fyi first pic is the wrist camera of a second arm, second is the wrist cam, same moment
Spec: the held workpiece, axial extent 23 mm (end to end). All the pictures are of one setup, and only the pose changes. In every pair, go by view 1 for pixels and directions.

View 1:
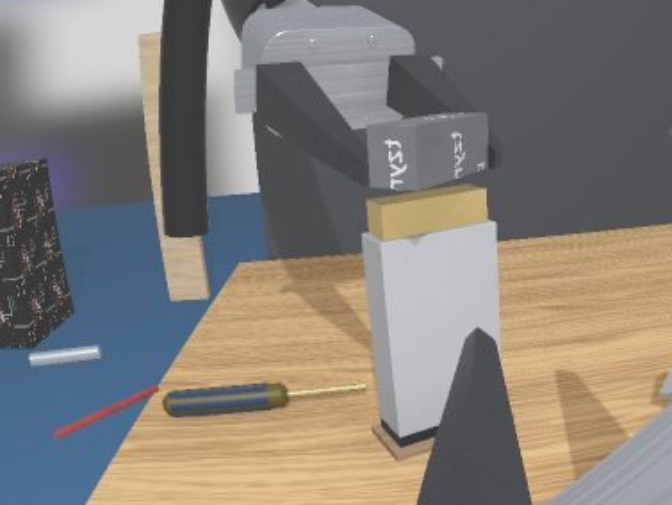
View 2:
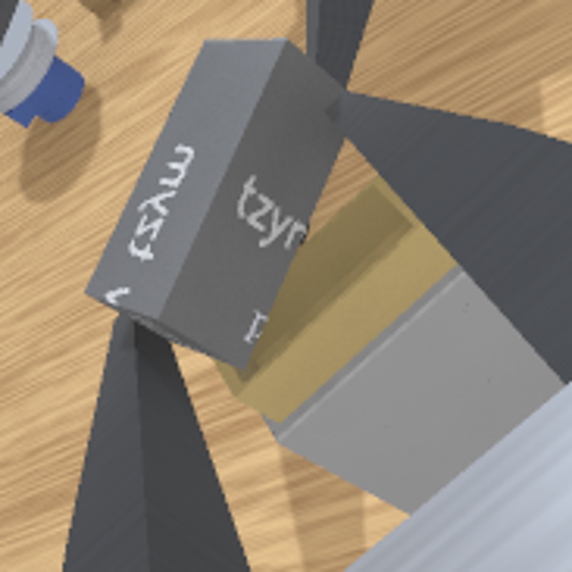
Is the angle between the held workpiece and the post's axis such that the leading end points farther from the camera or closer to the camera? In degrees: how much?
0°

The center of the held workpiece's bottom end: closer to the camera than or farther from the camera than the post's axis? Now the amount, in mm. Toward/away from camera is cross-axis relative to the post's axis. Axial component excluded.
closer, 10.0 mm

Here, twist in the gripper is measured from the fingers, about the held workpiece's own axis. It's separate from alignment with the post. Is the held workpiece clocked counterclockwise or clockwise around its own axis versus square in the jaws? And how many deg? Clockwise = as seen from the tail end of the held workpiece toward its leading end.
counterclockwise, 30°

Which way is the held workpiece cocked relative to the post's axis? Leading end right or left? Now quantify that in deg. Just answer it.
left, 1°

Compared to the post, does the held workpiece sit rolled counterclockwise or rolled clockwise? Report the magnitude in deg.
counterclockwise, 30°

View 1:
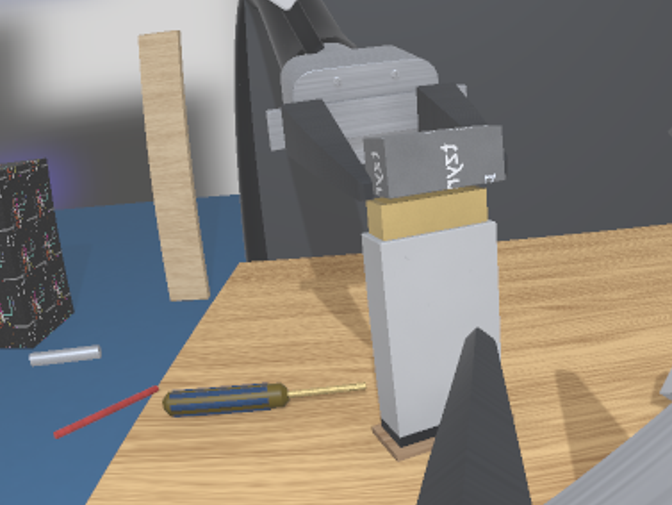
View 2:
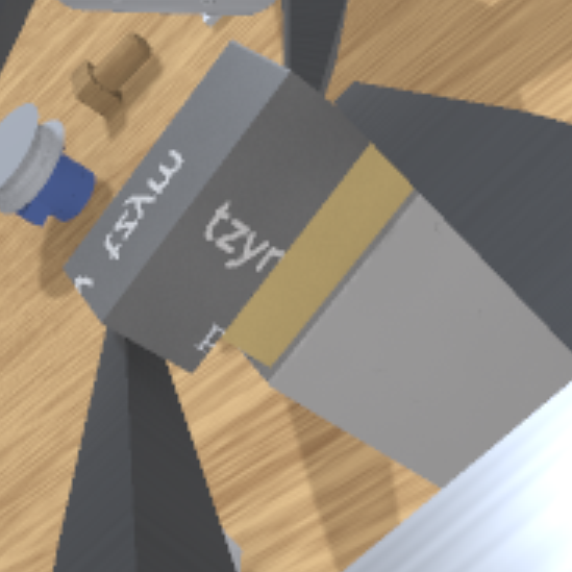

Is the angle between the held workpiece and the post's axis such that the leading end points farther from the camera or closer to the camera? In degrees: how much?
closer, 2°

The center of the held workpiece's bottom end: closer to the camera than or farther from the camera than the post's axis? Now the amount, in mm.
farther, 2.4 mm

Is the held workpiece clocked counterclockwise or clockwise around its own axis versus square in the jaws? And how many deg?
counterclockwise, 10°

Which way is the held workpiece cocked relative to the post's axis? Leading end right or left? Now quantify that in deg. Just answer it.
right, 1°

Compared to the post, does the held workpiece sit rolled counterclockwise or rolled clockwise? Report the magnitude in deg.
counterclockwise, 1°

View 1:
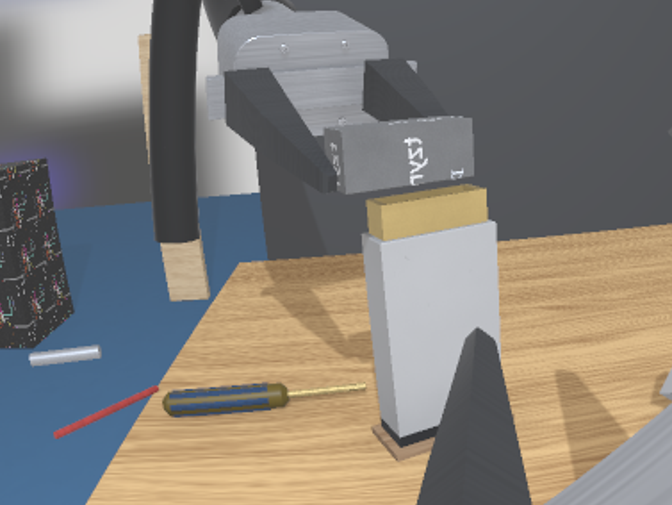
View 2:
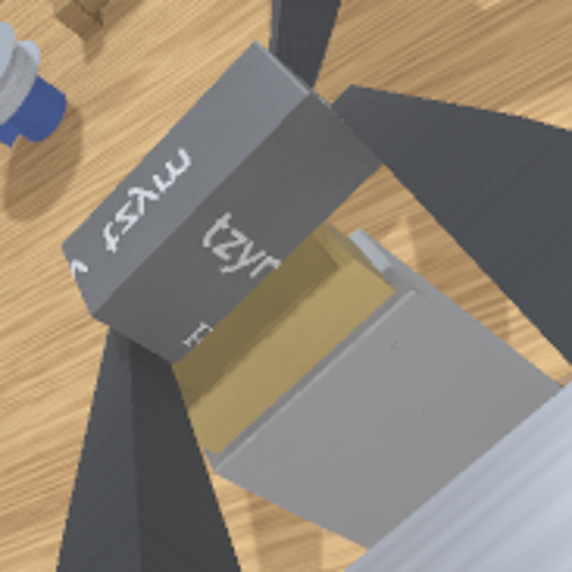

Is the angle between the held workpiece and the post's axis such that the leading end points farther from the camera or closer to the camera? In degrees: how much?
farther, 1°

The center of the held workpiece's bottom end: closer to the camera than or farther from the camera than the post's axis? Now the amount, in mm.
closer, 11.5 mm

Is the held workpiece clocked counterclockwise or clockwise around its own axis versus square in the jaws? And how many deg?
0°

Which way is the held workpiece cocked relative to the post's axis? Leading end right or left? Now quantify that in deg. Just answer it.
left, 1°

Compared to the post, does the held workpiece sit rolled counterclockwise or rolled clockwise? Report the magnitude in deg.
0°
